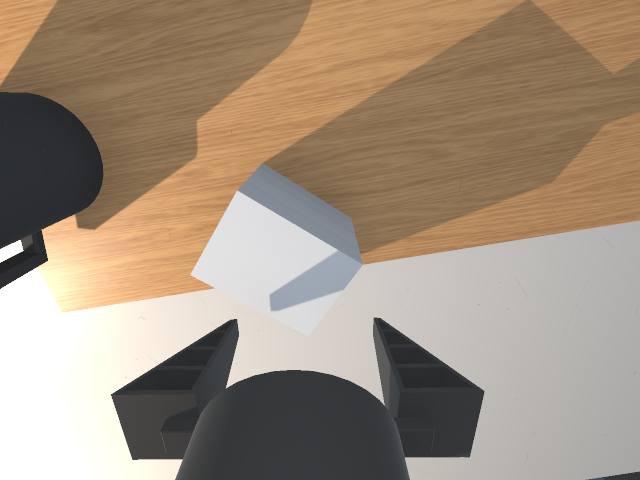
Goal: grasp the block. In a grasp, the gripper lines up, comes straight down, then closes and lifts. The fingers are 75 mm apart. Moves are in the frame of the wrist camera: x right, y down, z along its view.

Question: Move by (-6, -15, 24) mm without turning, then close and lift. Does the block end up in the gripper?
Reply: No

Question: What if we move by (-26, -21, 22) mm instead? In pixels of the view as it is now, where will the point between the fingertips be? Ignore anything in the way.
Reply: (266, 284)

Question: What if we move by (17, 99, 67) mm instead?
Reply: (331, 436)

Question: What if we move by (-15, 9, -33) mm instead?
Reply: (270, 364)

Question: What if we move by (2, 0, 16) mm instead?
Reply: (310, 320)

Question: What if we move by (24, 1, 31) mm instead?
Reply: (344, 315)

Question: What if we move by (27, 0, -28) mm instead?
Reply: (360, 341)

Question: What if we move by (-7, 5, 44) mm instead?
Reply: (298, 317)

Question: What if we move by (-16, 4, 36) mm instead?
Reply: (283, 319)
